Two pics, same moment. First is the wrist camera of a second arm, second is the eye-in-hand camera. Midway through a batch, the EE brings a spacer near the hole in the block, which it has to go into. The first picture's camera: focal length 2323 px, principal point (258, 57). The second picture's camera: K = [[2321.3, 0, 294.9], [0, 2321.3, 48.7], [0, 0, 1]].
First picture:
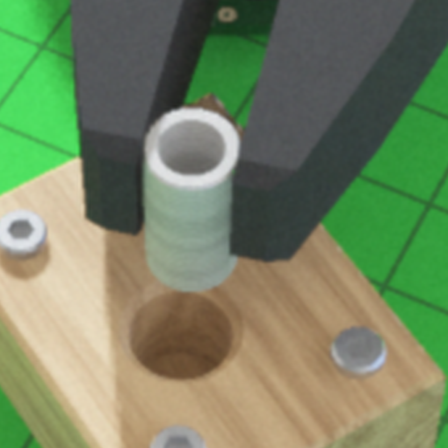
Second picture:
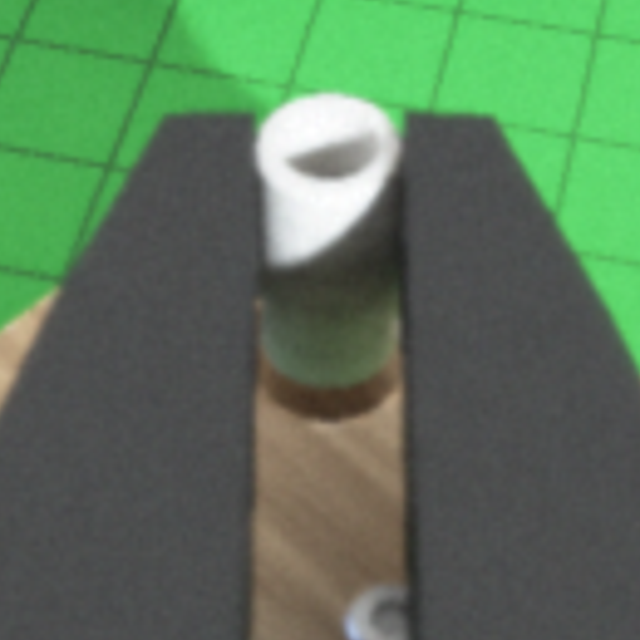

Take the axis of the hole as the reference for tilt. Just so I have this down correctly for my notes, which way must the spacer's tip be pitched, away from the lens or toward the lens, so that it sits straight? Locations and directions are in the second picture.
Away

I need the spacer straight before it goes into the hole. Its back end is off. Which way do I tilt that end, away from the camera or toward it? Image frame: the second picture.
Toward the camera.

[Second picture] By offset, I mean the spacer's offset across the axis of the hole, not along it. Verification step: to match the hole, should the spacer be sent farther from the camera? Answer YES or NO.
YES

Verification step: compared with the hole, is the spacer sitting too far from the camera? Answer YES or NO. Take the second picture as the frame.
NO

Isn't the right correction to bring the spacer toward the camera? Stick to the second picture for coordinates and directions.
No
